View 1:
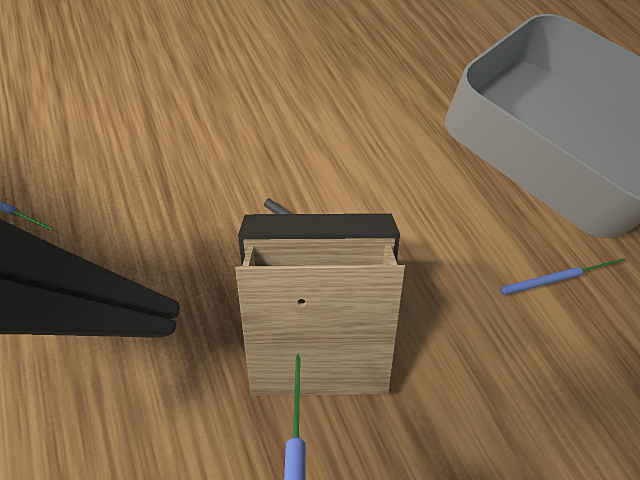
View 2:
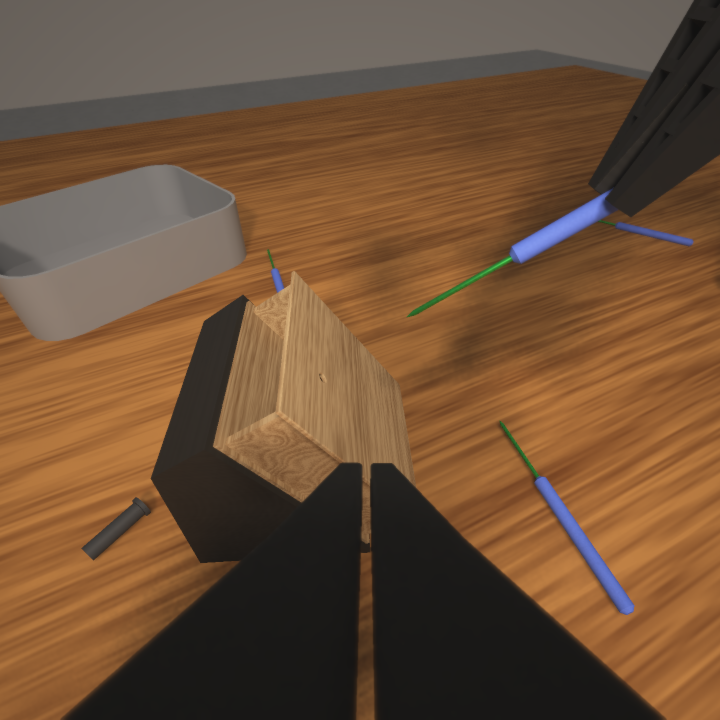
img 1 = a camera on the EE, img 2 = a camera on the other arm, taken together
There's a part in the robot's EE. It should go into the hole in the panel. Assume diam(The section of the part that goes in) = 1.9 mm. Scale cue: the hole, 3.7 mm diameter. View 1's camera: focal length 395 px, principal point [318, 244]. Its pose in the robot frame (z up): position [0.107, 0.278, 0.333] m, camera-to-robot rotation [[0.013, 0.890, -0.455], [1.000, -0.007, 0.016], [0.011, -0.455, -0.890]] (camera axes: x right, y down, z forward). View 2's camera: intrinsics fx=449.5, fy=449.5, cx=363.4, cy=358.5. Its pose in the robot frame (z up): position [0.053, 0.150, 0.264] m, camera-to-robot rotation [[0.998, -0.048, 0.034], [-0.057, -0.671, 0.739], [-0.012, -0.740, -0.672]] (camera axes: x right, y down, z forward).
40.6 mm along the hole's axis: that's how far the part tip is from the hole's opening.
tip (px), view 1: [298, 352]
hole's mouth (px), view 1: [301, 302]
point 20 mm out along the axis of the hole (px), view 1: [300, 329]
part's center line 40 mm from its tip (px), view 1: [295, 445]
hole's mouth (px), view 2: [322, 378]
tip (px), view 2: [406, 317]
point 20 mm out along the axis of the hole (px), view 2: [366, 354]
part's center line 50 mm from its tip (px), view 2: [548, 236]
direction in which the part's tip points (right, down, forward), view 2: [-0.83, 0.45, 0.34]
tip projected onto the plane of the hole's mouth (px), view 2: [312, 369]
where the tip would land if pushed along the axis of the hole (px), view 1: [300, 292]

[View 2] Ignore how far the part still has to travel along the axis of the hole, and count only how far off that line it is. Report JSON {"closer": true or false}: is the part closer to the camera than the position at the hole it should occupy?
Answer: {"closer": true}

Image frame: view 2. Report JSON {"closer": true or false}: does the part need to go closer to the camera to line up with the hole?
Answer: {"closer": false}

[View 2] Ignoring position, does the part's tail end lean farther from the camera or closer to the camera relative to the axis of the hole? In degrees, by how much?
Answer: 0°
